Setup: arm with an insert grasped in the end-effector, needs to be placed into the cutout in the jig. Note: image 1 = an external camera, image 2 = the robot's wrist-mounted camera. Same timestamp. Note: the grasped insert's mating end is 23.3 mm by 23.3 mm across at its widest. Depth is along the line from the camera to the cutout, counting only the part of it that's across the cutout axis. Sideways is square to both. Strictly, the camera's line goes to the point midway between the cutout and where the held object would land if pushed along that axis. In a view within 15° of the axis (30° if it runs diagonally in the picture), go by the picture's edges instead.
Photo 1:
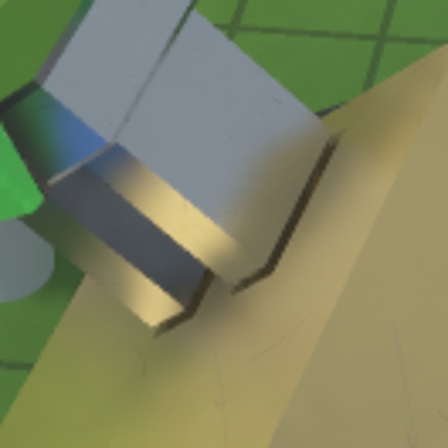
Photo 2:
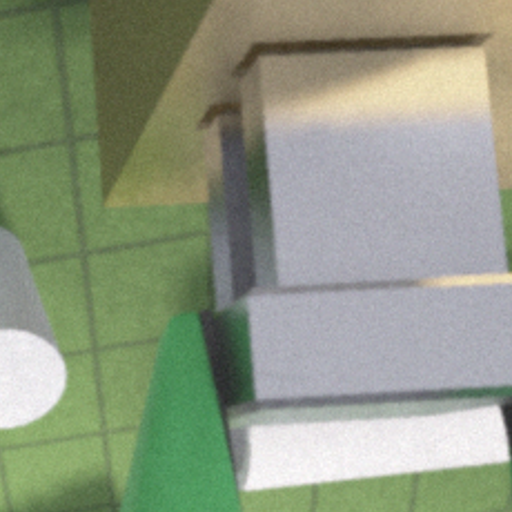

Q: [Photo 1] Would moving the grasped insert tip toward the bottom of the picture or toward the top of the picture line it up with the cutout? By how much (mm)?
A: Up, 0.1 mm
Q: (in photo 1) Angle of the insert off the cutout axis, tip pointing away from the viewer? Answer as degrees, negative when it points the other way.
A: 0
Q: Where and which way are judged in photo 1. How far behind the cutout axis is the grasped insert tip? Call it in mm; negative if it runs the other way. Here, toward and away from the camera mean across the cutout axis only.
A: 0.1
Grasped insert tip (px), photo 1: [247, 232]
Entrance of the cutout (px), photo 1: [249, 233]
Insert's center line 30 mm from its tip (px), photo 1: [63, 77]
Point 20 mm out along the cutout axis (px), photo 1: [128, 131]
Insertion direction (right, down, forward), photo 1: [0.67, 0.63, 0.38]
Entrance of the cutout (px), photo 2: [329, 86]
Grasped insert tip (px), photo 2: [329, 88]
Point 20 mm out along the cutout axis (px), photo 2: [343, 259]
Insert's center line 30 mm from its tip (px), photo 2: [353, 349]
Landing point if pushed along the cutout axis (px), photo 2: [328, 86]
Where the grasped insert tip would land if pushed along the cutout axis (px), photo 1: [248, 233]
